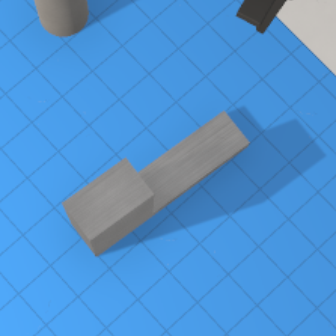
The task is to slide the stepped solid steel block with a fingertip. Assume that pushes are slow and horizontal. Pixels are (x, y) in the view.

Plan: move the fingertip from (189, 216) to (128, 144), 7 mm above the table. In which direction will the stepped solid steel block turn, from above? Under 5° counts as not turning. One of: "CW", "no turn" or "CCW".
CCW
